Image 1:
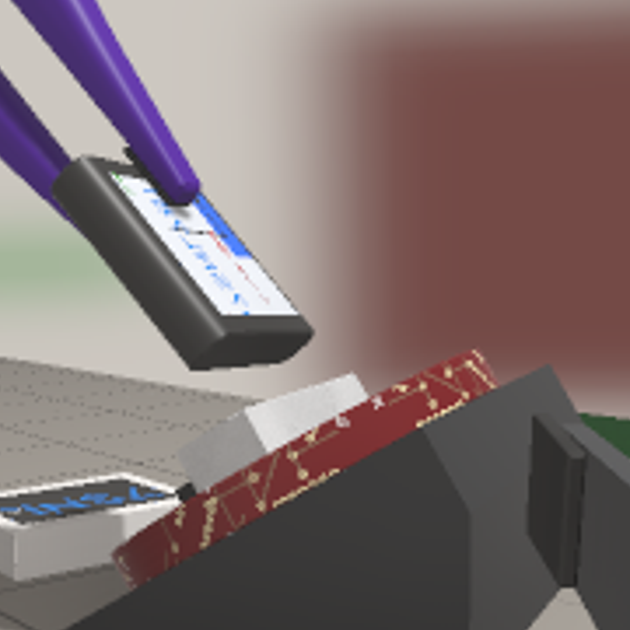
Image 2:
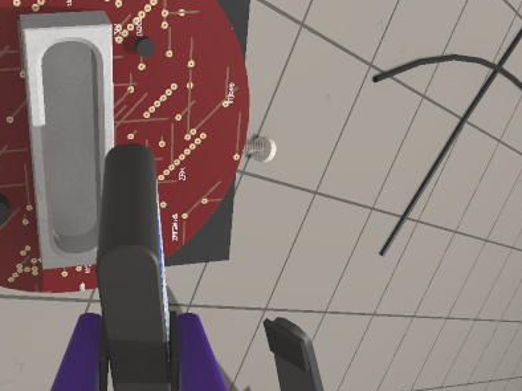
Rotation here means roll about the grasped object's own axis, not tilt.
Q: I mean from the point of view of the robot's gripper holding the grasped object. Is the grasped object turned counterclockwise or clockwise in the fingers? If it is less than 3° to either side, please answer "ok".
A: Counterclockwise
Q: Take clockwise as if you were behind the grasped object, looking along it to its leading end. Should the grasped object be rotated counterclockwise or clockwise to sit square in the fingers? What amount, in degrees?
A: Clockwise, 5°
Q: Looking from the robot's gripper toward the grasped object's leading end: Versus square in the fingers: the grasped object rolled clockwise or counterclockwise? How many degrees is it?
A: Counterclockwise, 5°
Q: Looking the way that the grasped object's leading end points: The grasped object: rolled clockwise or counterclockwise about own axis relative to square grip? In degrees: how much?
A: Counterclockwise, 5°
